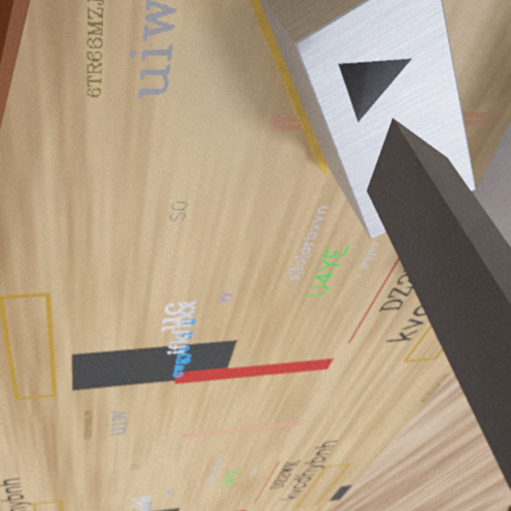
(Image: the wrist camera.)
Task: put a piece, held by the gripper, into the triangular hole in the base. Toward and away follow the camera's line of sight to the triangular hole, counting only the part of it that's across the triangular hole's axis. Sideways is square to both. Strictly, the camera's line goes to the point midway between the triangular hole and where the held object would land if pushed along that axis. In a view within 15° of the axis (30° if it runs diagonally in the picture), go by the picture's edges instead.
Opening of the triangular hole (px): x=369, y=82
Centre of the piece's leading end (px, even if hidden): x=401, y=155
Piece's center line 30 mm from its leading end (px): x=472, y=275
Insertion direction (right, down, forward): [-0.12, -0.74, 0.66]
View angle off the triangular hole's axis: 37°
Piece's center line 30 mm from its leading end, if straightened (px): x=494, y=280
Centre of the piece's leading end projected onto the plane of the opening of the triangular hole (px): x=354, y=92

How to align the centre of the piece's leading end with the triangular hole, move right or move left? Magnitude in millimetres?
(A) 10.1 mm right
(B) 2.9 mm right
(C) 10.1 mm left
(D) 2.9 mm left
B

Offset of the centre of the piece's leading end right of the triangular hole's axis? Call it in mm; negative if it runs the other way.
-2.9

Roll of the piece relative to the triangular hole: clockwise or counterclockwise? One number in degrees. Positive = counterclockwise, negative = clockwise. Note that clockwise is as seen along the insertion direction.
-33

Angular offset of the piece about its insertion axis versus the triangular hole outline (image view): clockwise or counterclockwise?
clockwise

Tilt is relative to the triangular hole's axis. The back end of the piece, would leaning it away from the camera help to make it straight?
Yes

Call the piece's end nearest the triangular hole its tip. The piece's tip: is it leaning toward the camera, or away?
away
